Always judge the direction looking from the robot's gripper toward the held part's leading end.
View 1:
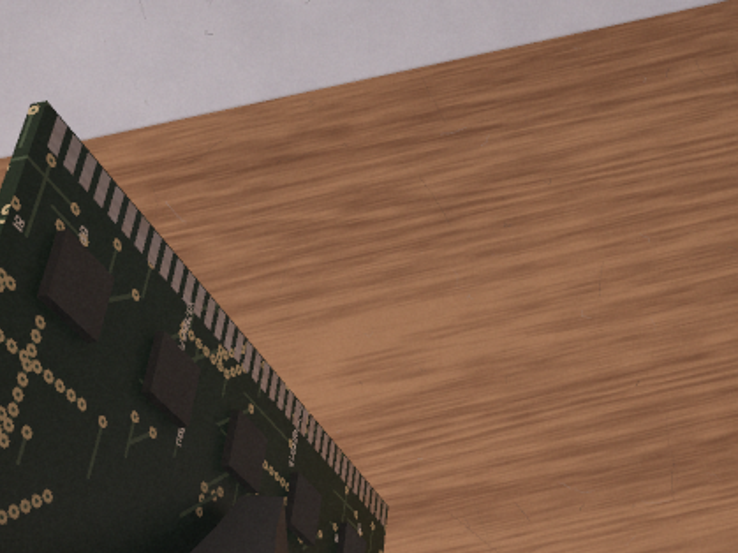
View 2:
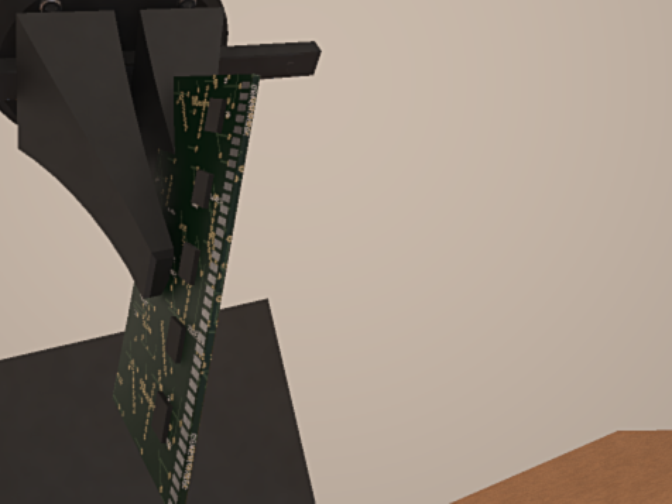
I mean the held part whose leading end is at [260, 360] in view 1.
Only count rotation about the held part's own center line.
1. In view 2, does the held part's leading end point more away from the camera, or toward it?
Toward
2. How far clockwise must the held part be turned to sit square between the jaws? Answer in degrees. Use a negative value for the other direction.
15.1
